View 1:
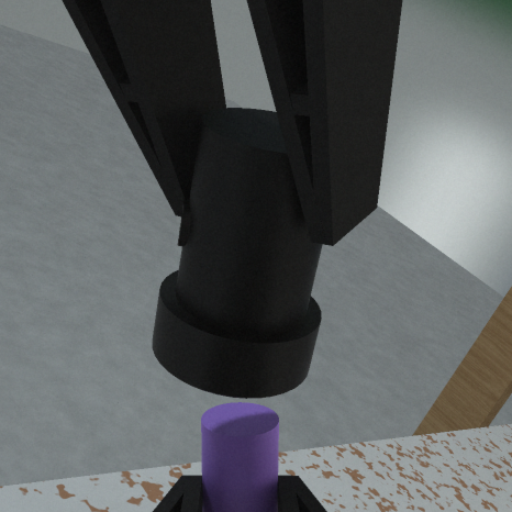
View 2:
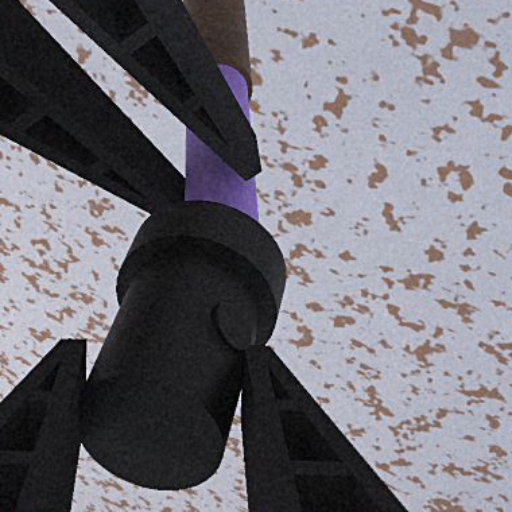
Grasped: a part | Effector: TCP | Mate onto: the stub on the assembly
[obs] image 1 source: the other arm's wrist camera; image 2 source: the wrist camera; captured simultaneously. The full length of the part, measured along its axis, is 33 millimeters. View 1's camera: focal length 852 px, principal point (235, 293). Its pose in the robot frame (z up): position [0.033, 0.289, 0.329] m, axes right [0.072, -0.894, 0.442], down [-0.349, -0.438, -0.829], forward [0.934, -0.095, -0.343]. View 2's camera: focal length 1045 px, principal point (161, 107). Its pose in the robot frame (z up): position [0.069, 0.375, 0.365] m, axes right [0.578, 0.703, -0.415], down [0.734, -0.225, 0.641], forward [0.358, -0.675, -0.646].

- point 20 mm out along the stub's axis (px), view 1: (240, 293)
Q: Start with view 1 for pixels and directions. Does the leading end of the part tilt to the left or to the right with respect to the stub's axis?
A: left
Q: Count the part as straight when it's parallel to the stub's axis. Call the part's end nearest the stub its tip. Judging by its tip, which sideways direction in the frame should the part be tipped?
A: Right
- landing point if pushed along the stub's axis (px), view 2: (207, 211)
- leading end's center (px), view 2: (208, 264)
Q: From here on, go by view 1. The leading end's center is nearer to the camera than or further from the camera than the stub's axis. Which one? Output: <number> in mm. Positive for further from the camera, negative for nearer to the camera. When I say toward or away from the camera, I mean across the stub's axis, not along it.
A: -5.4
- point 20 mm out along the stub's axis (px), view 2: (225, 326)
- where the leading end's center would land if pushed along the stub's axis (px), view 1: (230, 435)
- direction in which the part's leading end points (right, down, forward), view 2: [0.26, -0.48, 0.84]
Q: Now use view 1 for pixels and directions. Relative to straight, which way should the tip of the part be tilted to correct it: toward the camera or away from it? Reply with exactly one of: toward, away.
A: toward
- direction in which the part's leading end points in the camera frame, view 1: [-0.17, 0.88, 0.44]
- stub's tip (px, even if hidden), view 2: (222, 237)
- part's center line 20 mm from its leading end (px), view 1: (255, 224)
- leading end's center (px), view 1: (230, 353)
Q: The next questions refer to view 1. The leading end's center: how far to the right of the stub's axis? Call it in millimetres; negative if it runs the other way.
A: -1.4
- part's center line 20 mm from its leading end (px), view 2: (174, 359)
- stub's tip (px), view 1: (240, 418)
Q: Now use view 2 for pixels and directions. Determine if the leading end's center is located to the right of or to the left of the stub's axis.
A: left
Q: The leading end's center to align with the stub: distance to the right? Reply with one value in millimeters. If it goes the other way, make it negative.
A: 2.1
